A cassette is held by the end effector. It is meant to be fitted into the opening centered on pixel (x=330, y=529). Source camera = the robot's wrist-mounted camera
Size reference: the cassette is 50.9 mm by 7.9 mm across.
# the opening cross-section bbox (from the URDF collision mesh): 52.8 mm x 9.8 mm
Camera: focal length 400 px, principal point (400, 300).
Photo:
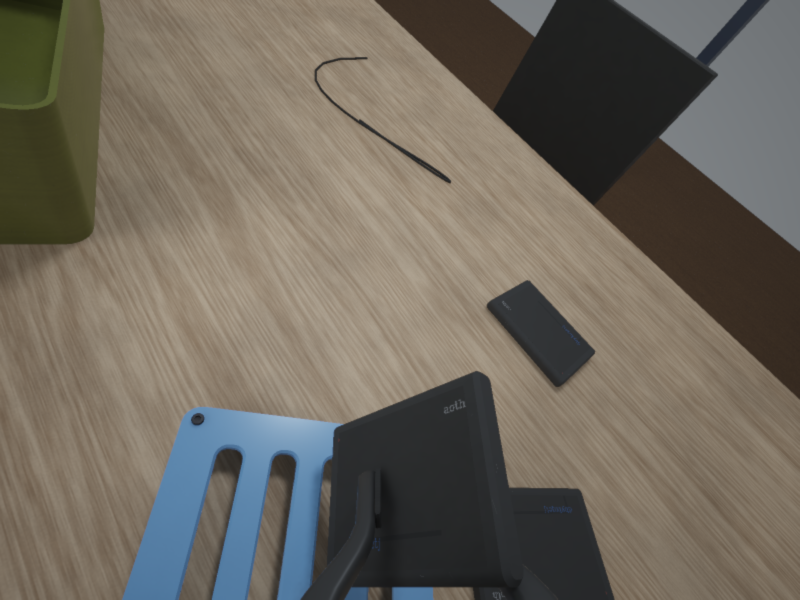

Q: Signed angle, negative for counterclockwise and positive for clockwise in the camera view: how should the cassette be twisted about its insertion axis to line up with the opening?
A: 4°
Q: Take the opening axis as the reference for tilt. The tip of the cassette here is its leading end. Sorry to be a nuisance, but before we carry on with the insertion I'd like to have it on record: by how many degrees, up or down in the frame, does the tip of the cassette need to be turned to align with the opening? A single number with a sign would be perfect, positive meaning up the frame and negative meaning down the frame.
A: -2°
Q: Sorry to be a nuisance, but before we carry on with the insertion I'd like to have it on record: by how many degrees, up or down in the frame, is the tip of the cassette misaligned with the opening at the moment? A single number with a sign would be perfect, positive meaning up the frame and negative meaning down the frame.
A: +2°
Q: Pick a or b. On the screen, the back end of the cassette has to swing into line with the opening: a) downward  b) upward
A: b
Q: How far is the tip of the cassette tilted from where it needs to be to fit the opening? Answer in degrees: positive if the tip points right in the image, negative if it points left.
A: -22°
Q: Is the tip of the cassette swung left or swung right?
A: It's swung left.
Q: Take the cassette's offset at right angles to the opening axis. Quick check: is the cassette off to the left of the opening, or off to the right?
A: It's off to the left.
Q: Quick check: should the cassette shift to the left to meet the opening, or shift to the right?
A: It should shift to the right.
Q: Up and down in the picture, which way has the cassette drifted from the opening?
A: Up
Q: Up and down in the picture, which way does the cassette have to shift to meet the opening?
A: Down
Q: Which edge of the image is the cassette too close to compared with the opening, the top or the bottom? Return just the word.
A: top
